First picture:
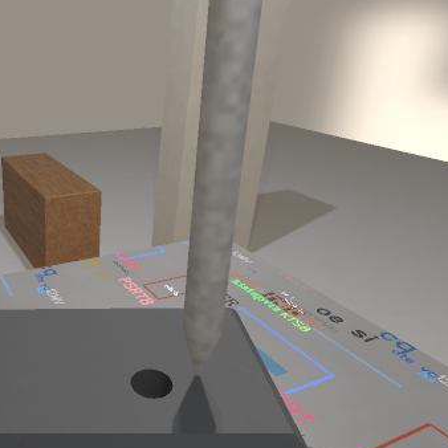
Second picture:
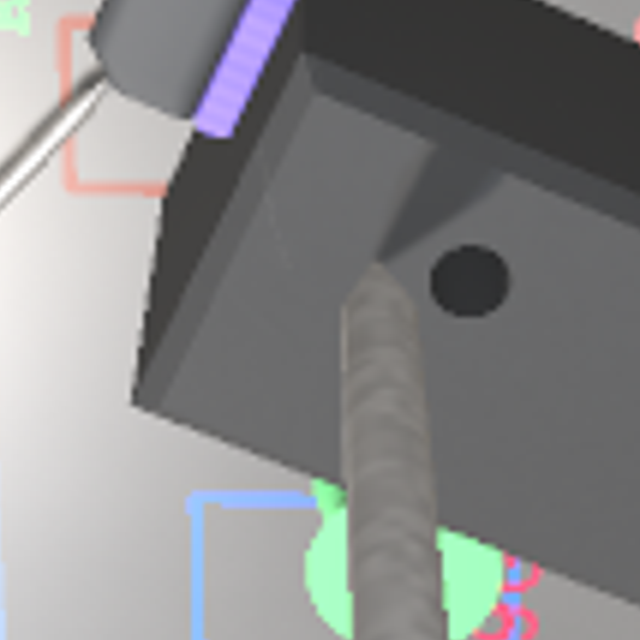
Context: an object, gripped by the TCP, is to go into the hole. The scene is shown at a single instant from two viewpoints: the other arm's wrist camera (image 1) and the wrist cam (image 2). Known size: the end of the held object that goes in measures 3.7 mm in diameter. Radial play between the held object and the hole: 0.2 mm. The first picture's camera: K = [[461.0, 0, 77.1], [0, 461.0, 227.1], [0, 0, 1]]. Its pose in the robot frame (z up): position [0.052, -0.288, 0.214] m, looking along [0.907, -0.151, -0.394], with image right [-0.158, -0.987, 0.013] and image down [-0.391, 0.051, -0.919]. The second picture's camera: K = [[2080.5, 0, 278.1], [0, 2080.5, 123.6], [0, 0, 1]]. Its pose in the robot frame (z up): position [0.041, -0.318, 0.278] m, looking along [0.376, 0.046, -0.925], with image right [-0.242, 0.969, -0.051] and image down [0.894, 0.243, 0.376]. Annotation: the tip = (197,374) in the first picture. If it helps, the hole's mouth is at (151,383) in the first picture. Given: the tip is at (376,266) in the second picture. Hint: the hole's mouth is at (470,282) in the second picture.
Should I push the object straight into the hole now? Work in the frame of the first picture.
No. Shift the object 4.5 mm left and 2.2 mm to the near side. Then slide it straight in.
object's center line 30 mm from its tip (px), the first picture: (228,66)
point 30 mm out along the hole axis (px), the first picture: (167,70)
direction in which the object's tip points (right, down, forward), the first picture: [0.02, 0.92, 0.40]
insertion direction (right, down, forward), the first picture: [0.02, 0.92, 0.40]
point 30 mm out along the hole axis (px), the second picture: (525,638)
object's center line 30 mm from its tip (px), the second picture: (398,619)
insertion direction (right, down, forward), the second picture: [0.02, -0.38, 0.92]
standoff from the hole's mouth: 0.2 mm
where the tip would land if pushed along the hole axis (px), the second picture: (375,264)
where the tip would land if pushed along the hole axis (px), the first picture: (197,375)
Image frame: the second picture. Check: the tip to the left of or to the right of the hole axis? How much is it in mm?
left, 4.7 mm
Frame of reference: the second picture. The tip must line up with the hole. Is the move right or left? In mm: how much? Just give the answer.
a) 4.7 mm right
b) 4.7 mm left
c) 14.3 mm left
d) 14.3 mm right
a
